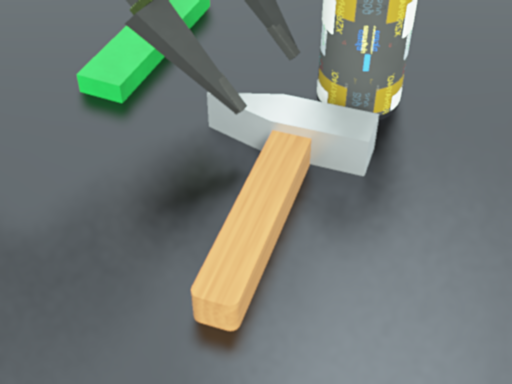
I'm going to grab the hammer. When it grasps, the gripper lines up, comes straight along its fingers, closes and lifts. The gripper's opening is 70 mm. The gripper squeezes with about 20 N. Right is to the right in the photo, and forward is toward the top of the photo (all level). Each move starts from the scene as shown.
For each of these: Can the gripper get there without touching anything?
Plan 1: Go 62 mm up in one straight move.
Yes.
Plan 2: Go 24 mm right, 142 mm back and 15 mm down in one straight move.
No.
